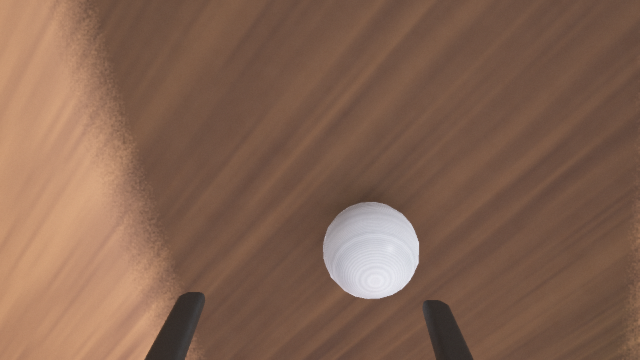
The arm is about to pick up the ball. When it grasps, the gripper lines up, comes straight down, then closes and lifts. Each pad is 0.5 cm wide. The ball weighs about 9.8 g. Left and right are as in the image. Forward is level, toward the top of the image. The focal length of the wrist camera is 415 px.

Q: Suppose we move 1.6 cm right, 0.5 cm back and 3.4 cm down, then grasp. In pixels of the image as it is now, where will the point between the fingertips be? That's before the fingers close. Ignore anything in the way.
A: [364, 240]

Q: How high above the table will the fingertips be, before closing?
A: 1.3 cm

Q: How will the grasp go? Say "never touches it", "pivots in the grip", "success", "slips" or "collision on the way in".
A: success
